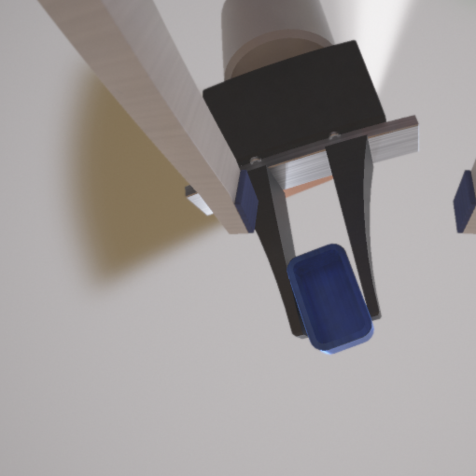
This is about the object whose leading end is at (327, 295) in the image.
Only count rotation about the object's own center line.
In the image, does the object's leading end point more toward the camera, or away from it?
toward
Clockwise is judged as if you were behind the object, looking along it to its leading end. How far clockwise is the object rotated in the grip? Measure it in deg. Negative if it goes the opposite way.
6.3
